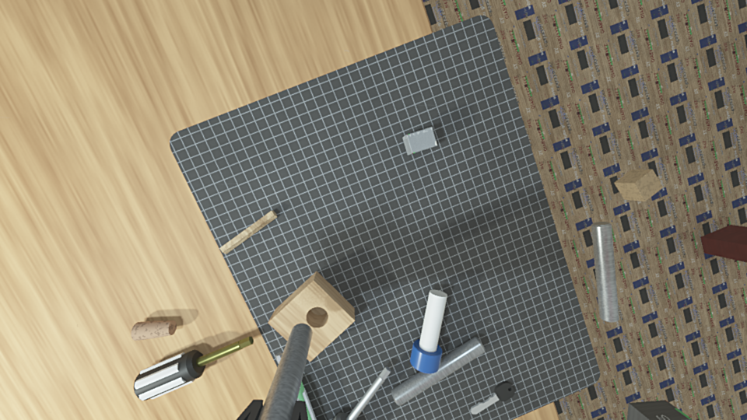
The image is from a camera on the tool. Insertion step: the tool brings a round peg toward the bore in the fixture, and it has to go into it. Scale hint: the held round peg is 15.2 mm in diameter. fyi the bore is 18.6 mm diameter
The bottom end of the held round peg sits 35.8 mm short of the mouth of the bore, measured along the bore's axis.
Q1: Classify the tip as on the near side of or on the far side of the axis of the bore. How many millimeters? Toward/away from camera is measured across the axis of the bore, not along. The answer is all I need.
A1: 5.4 mm to the near side
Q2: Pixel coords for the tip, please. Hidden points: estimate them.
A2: (302, 332)
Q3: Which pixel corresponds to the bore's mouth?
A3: (317, 317)
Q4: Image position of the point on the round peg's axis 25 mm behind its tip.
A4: (295, 353)
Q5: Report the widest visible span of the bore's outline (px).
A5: 22
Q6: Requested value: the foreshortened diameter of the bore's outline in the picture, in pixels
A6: 21
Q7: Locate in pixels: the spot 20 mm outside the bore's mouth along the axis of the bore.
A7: (314, 330)
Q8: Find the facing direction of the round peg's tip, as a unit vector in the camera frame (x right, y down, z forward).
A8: [-0.08, -0.12, 0.99]
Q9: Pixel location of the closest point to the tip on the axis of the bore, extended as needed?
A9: (311, 341)
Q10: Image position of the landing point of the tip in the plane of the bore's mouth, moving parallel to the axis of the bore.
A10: (309, 309)
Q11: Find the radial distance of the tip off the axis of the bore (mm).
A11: 10.0
